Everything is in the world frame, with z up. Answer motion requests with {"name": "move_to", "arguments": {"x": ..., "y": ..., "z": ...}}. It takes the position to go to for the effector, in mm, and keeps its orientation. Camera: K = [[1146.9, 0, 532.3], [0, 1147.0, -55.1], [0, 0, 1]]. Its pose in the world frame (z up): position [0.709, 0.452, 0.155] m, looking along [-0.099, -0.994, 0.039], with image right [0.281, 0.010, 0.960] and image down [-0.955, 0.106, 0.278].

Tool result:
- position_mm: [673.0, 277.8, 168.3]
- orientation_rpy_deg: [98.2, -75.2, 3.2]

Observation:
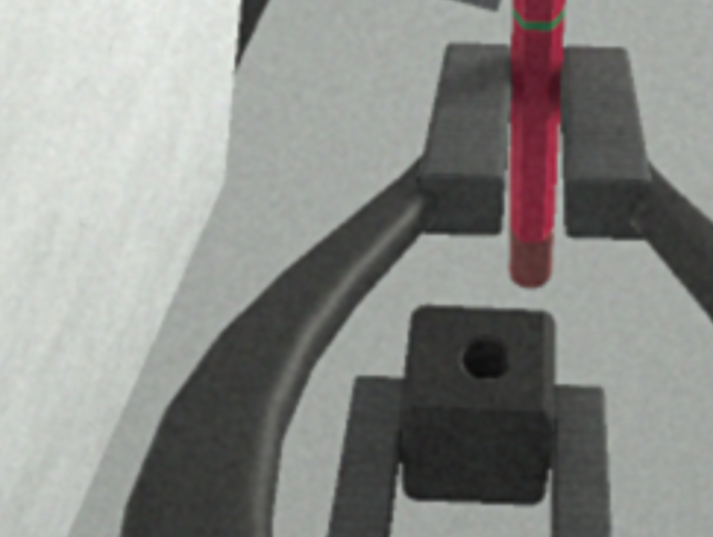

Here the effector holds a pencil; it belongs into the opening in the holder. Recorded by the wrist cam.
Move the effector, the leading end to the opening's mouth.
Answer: {"name": "move_to", "arguments": {"x": 651.0, "y": 267.1, "z": 166.1}}
